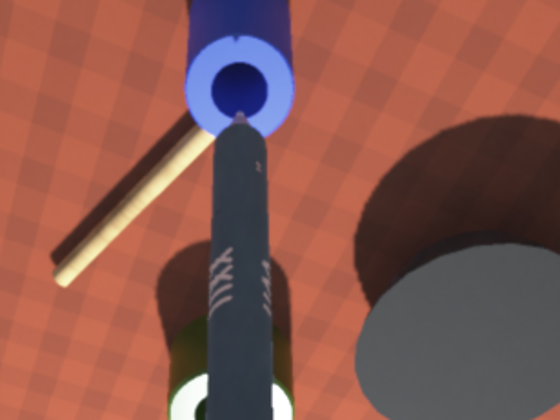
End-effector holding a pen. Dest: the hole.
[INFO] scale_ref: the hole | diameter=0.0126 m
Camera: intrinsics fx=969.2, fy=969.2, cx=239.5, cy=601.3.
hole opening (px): (239, 91)
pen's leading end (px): (240, 113)
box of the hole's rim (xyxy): [210, 61, 268, 119]
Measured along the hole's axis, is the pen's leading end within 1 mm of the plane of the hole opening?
no
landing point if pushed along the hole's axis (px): (240, 91)
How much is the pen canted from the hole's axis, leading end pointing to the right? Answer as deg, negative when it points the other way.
0
